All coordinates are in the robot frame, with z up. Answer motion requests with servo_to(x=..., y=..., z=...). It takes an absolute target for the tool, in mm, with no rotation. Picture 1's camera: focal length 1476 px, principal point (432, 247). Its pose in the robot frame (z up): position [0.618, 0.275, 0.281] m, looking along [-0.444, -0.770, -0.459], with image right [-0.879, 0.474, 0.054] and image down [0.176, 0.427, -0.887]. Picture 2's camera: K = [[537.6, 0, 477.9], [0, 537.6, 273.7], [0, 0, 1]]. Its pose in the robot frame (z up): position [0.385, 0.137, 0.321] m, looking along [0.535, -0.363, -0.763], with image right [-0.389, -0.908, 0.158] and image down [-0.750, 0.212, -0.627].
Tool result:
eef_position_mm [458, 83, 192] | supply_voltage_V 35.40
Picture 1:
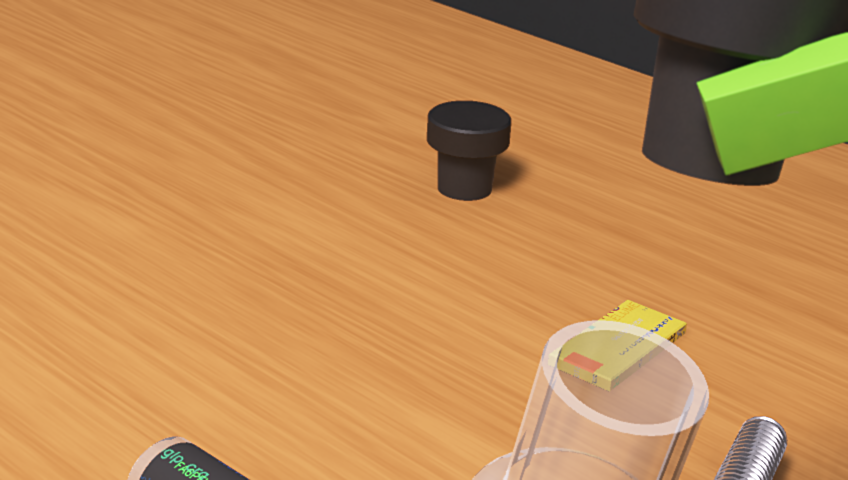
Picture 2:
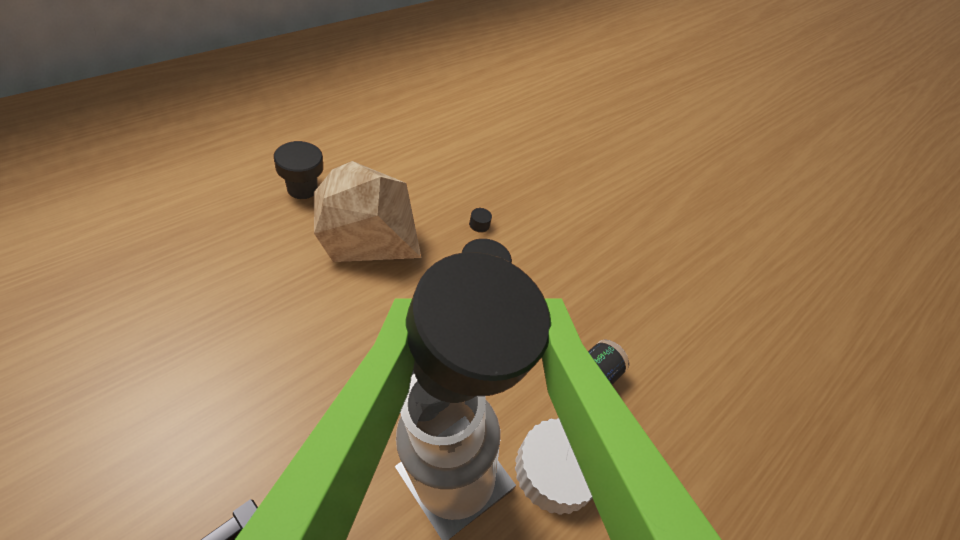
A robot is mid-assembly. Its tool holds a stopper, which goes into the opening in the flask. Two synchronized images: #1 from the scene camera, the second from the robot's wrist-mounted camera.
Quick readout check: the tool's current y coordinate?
83

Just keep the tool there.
servo_to(x=458, y=83, z=192)
